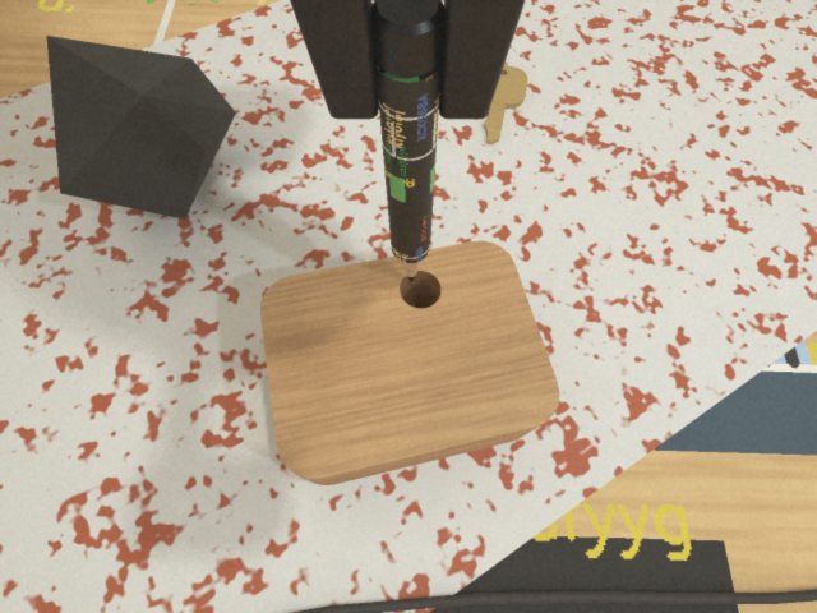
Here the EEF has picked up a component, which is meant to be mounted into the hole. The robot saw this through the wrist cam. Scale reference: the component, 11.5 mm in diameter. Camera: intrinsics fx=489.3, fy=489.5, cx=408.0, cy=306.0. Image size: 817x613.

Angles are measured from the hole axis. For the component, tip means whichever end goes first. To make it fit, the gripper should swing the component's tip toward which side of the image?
Left

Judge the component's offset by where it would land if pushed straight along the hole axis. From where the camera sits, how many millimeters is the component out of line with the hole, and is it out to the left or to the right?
3.4 mm, to the left

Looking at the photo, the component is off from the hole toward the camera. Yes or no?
No

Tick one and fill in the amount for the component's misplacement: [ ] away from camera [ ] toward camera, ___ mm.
Away from camera, 1.8 mm

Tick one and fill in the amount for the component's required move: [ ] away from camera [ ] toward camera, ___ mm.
Toward camera, 1.8 mm
